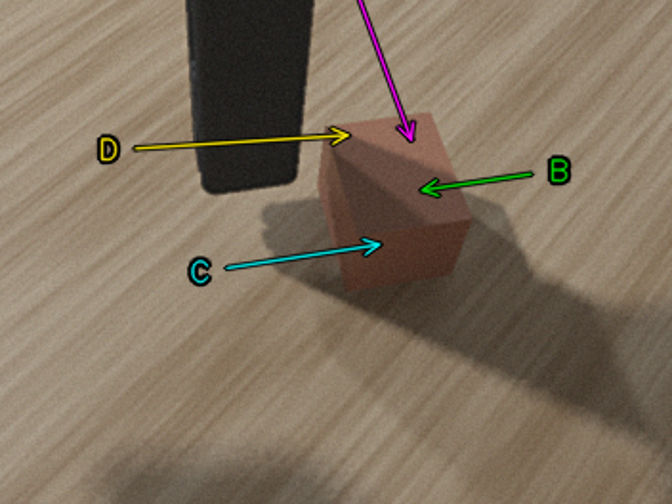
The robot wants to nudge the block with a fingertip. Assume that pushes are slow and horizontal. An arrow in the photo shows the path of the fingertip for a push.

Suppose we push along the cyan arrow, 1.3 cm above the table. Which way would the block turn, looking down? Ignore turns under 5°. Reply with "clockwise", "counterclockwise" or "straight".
counterclockwise
